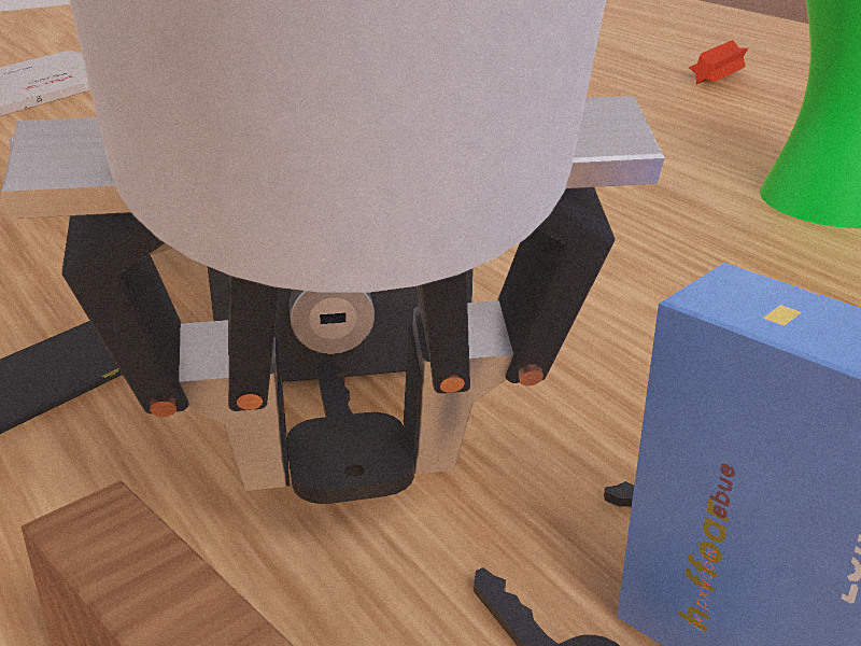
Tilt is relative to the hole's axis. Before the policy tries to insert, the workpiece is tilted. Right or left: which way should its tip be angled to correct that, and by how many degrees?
Right, 2.3 degrees
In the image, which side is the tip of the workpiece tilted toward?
Left
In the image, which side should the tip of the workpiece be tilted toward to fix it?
Right
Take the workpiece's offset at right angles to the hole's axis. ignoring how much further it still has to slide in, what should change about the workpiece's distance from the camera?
make it closer
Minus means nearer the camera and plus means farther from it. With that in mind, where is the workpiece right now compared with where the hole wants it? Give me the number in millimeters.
+0.7 mm
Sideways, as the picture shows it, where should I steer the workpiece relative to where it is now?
Further right
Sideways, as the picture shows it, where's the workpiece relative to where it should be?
Too far left
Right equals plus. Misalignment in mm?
-2.9 mm
